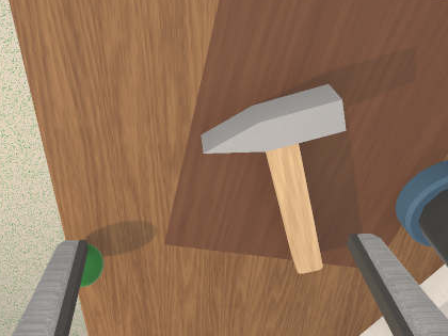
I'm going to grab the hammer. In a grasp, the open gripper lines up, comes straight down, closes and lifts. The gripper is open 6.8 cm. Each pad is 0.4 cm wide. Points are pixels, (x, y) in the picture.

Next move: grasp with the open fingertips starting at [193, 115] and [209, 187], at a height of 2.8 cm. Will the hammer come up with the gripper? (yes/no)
no
